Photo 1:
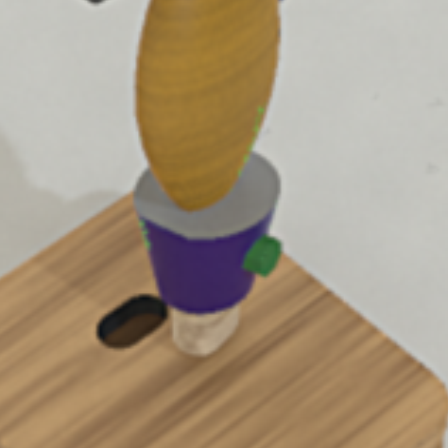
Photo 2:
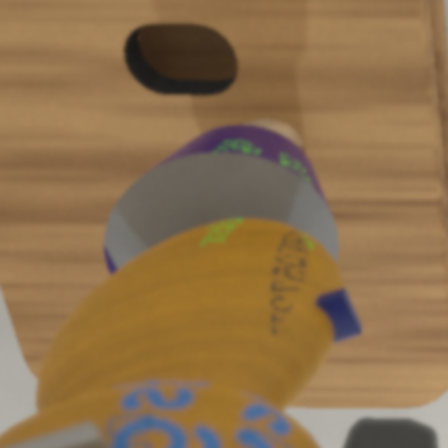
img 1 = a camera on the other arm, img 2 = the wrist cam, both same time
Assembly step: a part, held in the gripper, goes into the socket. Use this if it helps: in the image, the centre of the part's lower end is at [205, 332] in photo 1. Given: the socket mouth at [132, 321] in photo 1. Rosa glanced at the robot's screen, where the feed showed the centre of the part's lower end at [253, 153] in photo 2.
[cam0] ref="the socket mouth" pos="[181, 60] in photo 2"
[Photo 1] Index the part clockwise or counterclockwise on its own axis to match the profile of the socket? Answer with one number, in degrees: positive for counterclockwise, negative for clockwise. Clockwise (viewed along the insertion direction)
-15
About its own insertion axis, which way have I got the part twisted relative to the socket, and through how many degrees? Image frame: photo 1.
Counterclockwise, through 15 degrees.
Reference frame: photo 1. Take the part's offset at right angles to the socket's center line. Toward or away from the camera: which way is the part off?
Toward the camera
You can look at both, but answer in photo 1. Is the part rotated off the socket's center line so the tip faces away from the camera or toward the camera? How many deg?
Toward, 8°
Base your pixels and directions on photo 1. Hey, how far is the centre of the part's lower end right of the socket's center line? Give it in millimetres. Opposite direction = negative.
9.1
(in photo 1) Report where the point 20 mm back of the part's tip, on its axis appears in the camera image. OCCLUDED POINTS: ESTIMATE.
[207, 200]
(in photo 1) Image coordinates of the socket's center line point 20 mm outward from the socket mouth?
[110, 207]
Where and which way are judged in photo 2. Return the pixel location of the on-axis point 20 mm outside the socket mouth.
[102, 150]
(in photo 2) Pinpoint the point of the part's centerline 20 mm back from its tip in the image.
[225, 241]
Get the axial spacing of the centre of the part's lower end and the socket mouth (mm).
0.9 mm
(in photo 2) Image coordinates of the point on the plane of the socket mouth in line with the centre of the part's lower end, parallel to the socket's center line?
[255, 149]
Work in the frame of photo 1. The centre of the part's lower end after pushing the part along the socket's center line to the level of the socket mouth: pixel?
[206, 337]
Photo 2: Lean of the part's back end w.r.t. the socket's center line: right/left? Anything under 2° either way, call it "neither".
Right
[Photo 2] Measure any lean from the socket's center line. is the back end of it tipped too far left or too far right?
right
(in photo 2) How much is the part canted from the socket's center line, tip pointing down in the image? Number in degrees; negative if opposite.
3
